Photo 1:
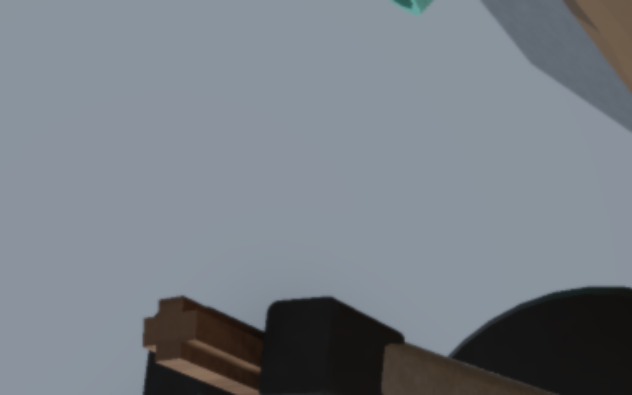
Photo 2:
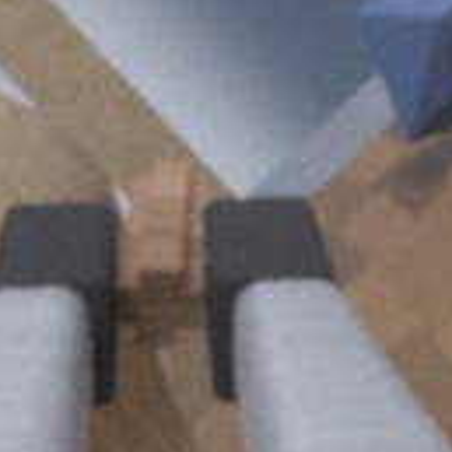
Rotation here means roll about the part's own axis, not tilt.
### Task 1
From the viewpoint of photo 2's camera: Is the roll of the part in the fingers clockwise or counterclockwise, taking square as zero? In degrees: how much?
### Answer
clockwise, 5°
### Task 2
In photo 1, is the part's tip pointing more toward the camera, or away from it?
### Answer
toward
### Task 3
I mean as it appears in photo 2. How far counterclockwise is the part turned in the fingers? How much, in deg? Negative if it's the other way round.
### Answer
-5
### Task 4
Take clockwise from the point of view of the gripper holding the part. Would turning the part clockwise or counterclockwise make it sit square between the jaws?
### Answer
counterclockwise
